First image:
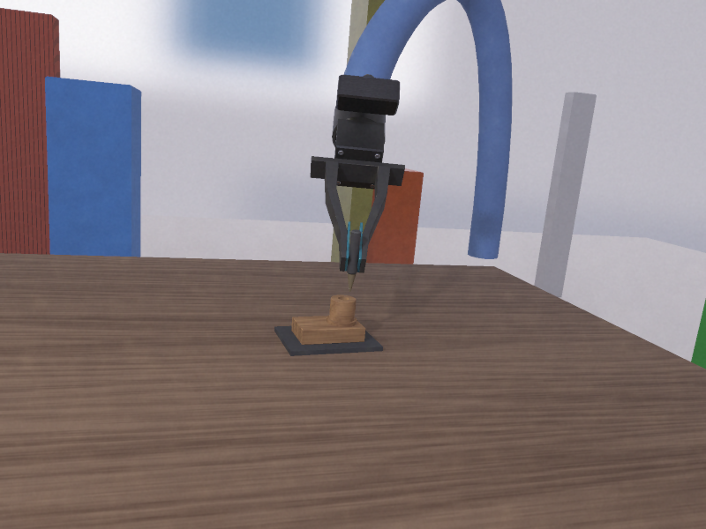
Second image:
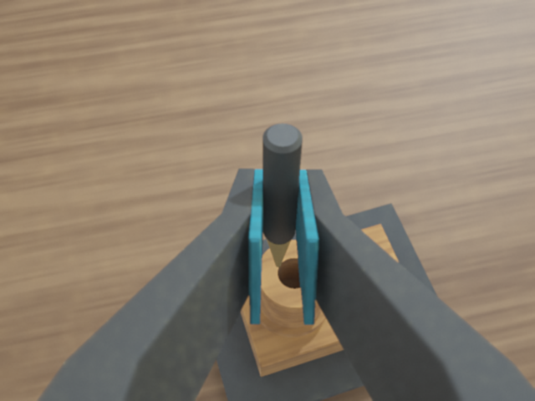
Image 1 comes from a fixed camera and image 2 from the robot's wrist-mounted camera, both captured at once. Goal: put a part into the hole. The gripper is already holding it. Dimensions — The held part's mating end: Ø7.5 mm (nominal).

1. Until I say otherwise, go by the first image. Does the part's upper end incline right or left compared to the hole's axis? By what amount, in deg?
1° right

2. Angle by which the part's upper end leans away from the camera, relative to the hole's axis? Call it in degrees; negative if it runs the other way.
-7

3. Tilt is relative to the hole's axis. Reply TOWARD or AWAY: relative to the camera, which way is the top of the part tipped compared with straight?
TOWARD

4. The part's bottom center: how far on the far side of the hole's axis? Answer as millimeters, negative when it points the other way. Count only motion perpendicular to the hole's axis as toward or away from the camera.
0

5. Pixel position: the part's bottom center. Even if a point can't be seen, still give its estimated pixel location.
(349, 291)

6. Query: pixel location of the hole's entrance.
(343, 298)

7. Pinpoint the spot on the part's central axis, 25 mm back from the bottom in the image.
(352, 264)

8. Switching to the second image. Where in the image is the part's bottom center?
(278, 264)

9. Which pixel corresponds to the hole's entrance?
(294, 273)

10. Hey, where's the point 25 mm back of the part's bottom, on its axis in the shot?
(279, 214)

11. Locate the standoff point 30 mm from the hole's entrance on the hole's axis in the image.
(300, 226)

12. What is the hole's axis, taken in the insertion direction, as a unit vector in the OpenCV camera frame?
[-0.01, 0.49, 0.87]

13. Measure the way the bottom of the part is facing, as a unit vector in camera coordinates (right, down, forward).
[0.00, 0.59, 0.81]

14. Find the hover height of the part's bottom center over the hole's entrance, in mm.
6

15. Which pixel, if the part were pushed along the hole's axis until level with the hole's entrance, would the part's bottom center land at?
(277, 273)

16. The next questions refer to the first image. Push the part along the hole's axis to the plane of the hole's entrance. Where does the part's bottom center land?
(349, 298)
